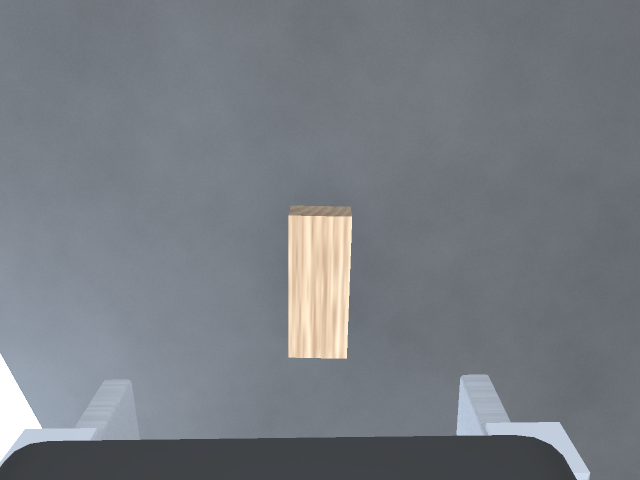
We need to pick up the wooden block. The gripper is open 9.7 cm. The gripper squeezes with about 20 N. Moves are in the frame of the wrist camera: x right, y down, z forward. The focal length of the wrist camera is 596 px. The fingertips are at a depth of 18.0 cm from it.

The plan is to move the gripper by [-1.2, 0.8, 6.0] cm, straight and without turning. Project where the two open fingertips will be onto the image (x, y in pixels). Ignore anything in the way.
[152, 386] and [392, 383]

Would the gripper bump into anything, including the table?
No.
